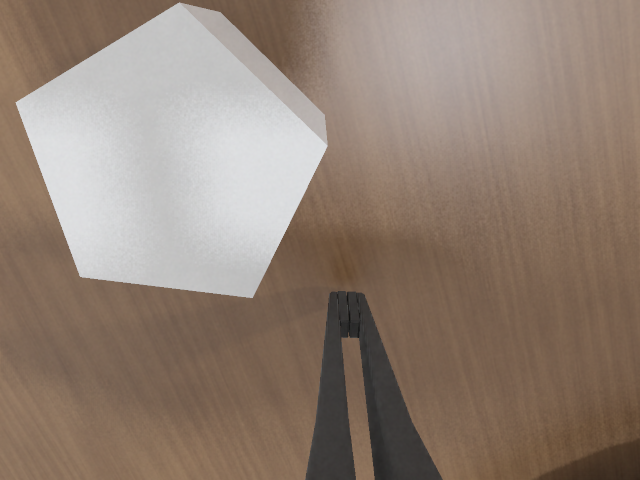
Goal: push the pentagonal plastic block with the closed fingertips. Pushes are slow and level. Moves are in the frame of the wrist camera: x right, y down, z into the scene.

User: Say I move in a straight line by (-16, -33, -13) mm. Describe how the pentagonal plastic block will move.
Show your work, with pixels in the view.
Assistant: The push goes from (346, 298) to (281, 168).
In the view, it goes mostly up.
The center of mass is at (195, 151). Projected to the push's height, it's at (207, 139).
The push's line passes right of the center of mass.
Pushing up, right of the center of mass, turns it counterclockwise.
Answer: It slides, and turns counterclockwise by about 15° (seen from above).
